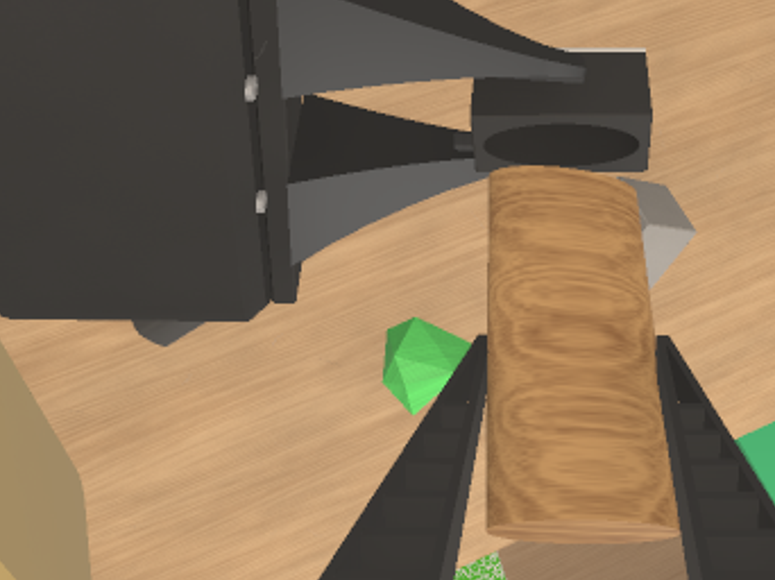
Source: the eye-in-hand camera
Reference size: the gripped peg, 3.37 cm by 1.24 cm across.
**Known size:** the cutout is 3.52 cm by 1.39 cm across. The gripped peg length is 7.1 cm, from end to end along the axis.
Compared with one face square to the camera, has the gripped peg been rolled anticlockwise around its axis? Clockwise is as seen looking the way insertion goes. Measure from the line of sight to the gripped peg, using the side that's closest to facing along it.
No

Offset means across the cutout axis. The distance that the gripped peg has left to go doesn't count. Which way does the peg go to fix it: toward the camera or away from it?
Toward the camera, 3 mm.

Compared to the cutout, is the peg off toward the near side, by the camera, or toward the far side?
Toward the far side, 3 mm.

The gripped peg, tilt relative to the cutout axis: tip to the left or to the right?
Left

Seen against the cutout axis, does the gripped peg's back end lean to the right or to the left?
Right

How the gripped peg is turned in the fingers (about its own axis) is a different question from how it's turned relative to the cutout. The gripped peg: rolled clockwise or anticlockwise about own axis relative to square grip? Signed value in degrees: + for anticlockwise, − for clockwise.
-17

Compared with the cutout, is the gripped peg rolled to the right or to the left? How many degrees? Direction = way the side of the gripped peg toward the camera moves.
16° right

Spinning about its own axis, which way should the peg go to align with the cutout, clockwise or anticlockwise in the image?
It should go anticlockwise.

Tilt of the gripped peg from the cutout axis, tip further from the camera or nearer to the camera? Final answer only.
Nearer

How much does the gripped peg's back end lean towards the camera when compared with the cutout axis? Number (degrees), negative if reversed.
-4

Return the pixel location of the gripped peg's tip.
[563, 185]

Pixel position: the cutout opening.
[561, 145]

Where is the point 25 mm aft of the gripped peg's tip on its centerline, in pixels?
[570, 286]

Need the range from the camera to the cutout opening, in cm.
19.8 cm

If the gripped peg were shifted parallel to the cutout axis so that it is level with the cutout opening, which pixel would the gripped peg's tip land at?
[563, 153]
